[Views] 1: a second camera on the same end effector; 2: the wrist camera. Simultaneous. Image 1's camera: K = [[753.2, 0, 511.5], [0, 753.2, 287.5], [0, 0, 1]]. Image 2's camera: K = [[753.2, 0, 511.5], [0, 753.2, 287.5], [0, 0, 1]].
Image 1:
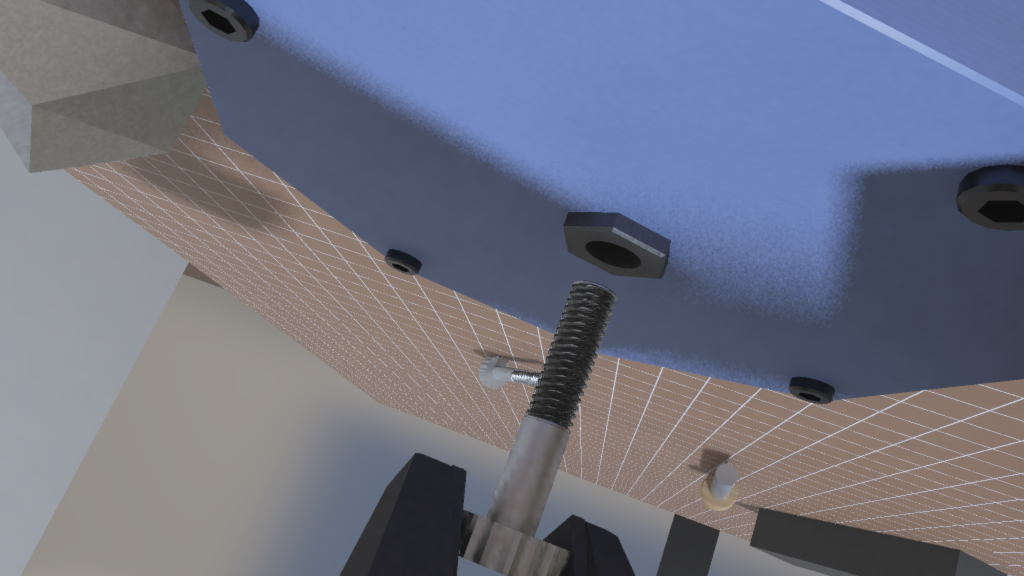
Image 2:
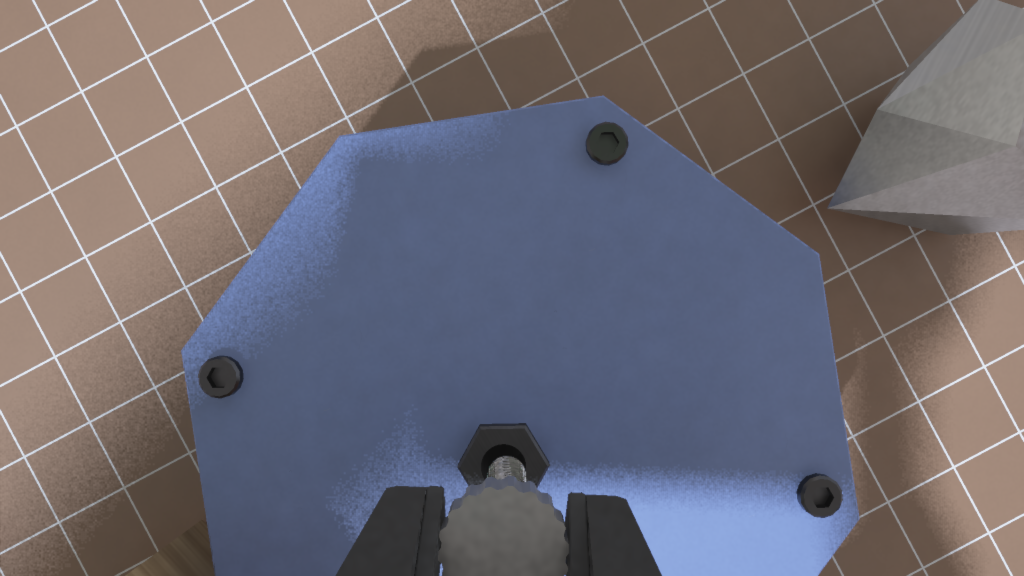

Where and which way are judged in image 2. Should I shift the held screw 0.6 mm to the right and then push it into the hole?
Not yet. That move goes the wrong way. Move the held screw 0.6 mm to the left. Then slide it straight in.
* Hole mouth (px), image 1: (612, 255)
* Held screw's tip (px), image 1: (595, 290)
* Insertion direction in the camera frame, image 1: [0.35, -0.89, 0.28]
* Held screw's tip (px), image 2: (506, 474)
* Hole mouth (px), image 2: (503, 466)
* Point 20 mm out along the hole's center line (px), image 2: (501, 501)
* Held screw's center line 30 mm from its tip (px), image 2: (504, 539)
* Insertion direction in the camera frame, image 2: [0.00, 0.00, 1.00]
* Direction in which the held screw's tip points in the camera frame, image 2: [0.00, 0.00, 1.00]
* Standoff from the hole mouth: 5.2 mm
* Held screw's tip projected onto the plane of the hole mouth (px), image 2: (507, 466)
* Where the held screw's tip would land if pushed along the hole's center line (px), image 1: (608, 252)
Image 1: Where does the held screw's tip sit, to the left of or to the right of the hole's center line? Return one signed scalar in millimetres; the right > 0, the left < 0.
-0.6
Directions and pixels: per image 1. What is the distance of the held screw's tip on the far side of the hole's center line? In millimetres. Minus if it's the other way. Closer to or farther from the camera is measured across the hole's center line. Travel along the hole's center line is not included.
-0.2
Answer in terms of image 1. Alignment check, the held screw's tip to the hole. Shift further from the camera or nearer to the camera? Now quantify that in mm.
Further, 0.2 mm
